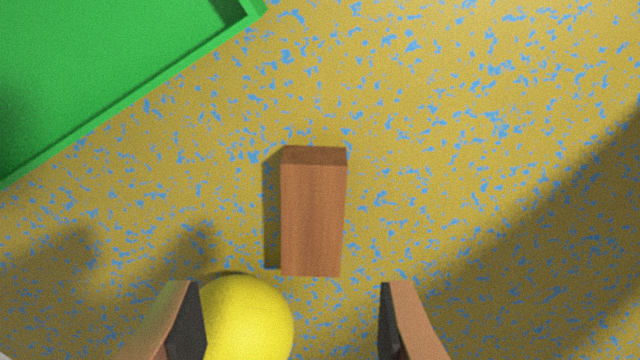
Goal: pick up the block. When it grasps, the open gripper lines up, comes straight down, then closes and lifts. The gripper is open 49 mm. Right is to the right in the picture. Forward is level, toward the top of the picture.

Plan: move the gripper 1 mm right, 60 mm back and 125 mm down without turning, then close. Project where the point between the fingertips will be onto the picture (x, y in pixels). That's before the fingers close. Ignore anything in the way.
(309, 237)

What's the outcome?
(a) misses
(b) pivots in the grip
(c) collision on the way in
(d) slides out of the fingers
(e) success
a
